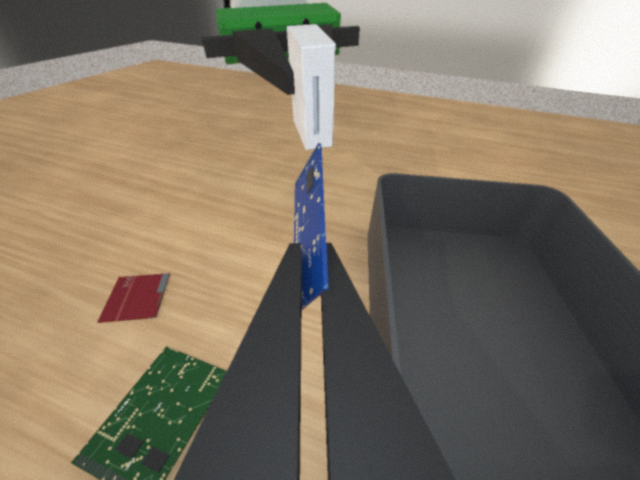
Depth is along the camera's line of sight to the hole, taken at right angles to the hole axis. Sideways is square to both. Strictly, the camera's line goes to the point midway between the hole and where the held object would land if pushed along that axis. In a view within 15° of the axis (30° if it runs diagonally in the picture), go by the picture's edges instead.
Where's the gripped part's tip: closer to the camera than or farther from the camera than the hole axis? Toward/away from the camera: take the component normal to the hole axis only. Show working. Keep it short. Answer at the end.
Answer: Tip at (307, 164), hole at (316, 107)
Gap along the axis ≈ 30.0 mm
Pushed straight in, it lands at (295, 133)
Its miss has a component of 13.6 px farther from the camera
Scale that way ≈ 1.83 px/mm
Offset = 13.6 / 1.83 = 7.4 mm
Answer: farther
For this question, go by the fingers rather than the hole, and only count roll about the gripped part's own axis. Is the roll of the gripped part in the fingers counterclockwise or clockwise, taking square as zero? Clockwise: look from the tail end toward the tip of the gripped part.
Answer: clockwise
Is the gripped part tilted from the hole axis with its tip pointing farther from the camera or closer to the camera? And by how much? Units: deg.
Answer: 6° closer
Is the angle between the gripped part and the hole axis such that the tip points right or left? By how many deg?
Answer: 15° right
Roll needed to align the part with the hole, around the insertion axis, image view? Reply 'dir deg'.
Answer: ccw 24
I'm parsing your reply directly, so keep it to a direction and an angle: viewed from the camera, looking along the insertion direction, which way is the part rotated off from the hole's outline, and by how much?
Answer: clockwise 24°
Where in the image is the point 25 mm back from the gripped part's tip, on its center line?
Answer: (307, 207)
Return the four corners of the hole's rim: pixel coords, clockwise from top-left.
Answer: (312, 76), (319, 75), (319, 134), (313, 135)
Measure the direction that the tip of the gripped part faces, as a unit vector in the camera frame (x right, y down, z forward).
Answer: [-0.03, -0.85, 0.53]
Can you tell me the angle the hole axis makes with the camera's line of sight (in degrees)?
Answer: 27
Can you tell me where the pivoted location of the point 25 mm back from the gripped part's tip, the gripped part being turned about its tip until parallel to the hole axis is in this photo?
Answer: (320, 198)
